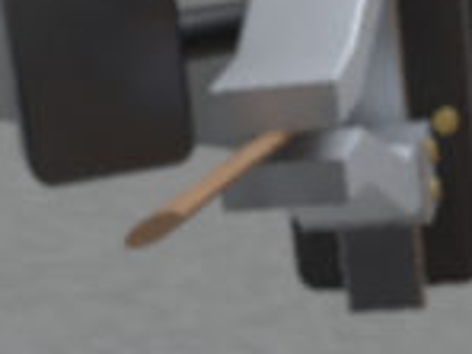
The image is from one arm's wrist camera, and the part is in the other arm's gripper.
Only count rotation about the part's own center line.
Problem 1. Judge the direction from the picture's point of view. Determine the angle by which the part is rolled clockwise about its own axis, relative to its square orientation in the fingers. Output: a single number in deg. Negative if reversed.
-24
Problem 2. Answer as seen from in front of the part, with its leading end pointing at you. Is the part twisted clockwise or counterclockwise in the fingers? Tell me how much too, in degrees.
counterclockwise, 24 deg
